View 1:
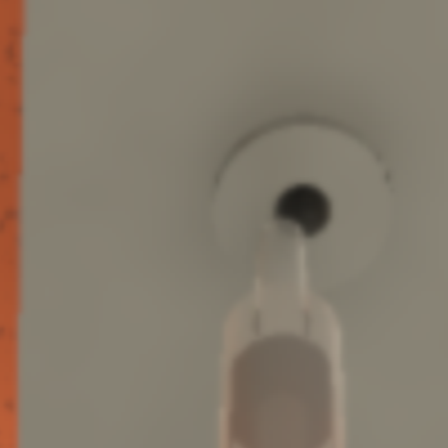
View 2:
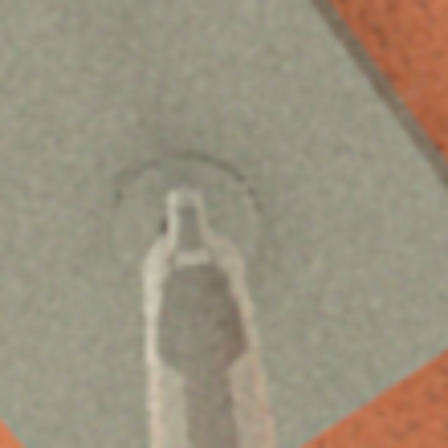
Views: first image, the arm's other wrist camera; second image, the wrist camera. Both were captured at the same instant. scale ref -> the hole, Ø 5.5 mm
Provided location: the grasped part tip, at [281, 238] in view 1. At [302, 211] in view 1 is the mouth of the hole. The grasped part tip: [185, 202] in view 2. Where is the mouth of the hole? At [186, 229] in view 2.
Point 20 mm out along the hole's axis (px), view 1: [311, 301]
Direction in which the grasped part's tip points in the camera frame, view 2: [-0.05, -0.27, 0.96]
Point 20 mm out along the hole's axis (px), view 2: [186, 293]
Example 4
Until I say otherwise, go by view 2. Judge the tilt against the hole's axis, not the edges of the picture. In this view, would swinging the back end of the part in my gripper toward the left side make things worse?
No
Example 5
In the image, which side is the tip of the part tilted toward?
Left
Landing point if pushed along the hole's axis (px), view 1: [281, 237]
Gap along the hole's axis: 0 mm
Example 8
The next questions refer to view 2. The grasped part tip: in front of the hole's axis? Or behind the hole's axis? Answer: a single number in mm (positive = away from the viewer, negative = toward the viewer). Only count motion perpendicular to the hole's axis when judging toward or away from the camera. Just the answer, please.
-3
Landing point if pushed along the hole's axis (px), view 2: [185, 202]
